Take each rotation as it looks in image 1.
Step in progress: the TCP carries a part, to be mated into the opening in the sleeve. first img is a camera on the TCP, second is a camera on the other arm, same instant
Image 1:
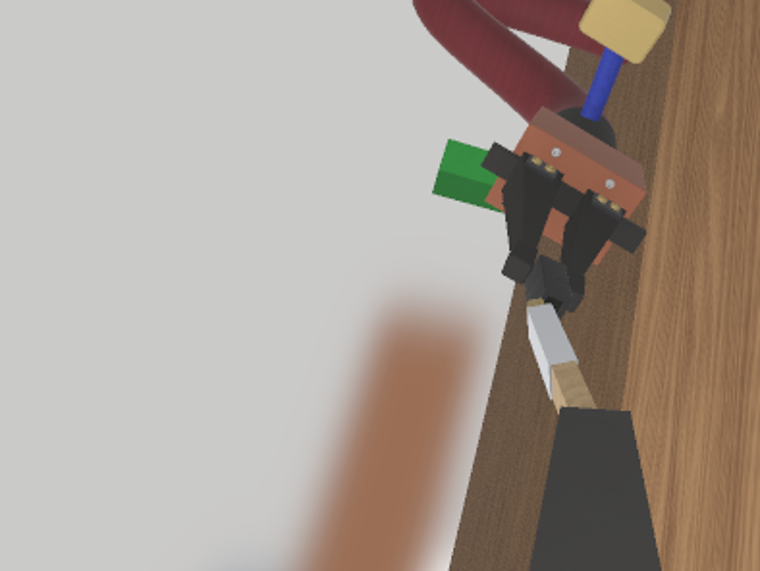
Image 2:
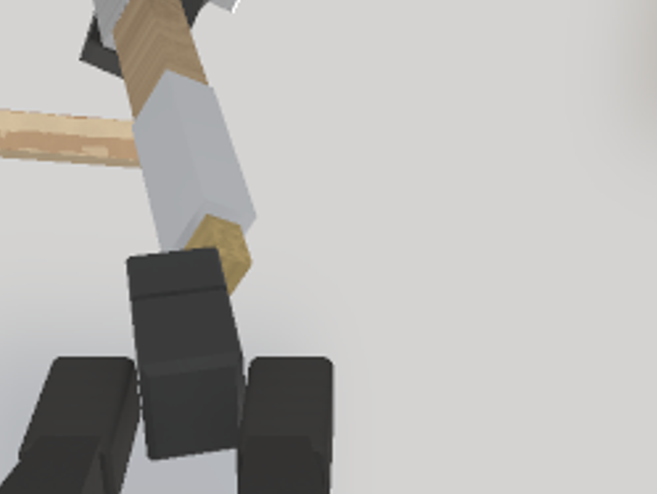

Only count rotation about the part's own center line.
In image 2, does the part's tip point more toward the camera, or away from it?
toward

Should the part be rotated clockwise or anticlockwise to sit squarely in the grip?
clockwise
